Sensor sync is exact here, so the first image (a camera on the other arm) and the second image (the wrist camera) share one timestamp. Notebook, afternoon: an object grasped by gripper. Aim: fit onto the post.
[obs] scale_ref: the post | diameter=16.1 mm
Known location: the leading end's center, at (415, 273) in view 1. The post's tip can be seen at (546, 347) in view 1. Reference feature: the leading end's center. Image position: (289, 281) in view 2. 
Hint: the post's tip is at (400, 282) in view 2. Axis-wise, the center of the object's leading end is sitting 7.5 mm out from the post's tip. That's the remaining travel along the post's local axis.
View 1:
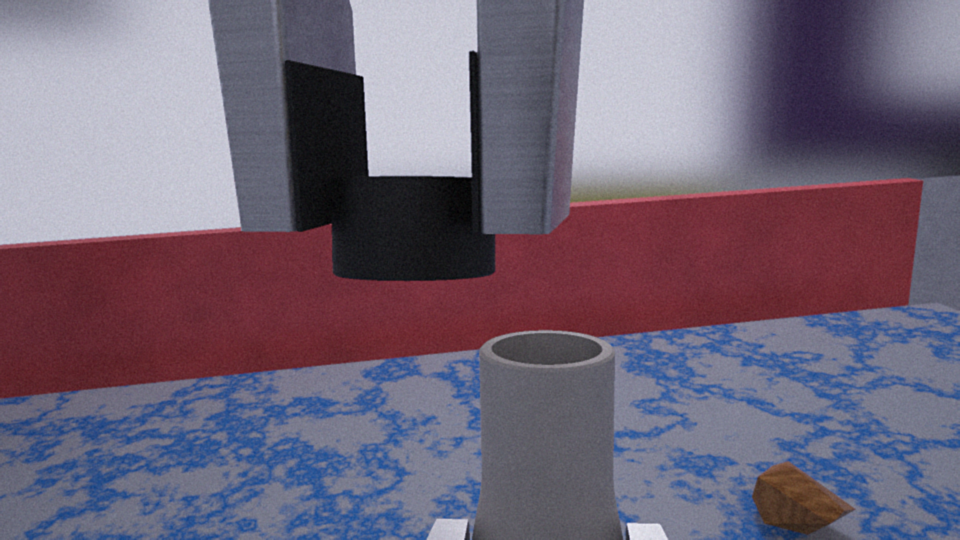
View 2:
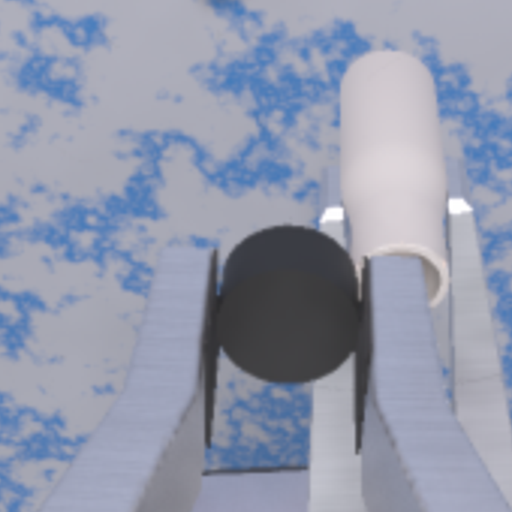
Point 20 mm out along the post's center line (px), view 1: (546, 178)
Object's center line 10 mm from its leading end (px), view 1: (414, 196)
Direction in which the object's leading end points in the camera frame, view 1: [0.00, 1.00, 0.08]
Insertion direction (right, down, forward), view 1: [0.02, 0.99, 0.17]
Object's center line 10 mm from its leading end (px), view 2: (288, 320)
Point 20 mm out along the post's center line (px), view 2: (406, 368)
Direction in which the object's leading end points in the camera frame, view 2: [-0.02, -0.55, 0.84]
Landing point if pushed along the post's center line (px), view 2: (291, 251)
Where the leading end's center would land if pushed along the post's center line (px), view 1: (417, 329)
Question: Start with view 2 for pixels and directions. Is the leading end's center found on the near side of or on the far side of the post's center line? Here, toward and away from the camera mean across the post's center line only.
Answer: Near side
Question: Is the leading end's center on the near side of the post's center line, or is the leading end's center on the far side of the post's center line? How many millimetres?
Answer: 7.0 mm to the near side
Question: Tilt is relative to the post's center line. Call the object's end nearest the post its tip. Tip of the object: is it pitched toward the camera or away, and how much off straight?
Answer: Away, 5°
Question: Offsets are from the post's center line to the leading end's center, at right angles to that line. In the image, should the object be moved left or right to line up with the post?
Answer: Right
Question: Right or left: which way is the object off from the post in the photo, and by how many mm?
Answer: Left, 17.6 mm
